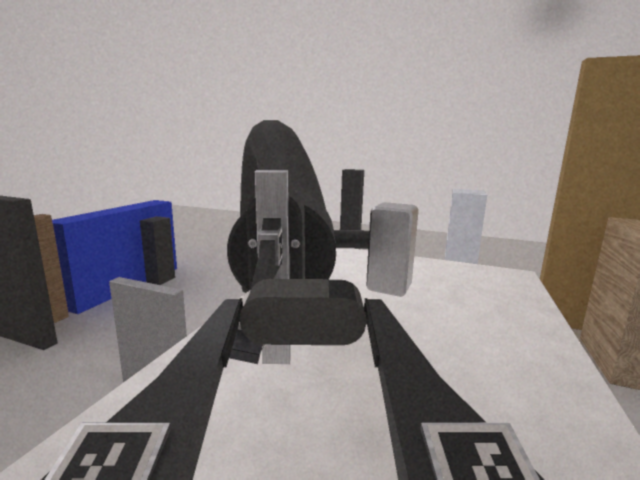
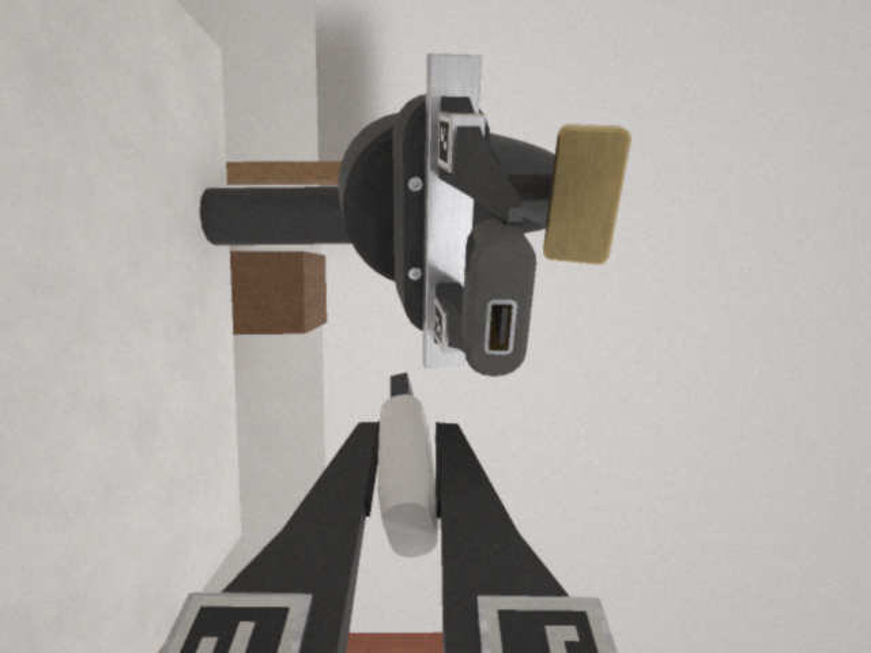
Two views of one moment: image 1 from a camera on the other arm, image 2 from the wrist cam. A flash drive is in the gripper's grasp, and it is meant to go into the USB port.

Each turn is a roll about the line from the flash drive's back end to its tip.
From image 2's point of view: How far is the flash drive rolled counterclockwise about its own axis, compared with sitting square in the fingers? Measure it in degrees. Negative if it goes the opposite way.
+13.5
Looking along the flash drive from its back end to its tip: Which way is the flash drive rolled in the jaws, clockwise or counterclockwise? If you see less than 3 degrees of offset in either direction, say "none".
counterclockwise
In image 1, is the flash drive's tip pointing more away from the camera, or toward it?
toward
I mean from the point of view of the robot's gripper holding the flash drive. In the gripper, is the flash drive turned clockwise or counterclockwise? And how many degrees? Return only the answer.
counterclockwise, 13.5 degrees
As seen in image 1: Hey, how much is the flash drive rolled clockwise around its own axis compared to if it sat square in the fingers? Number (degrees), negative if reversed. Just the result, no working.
+13.5
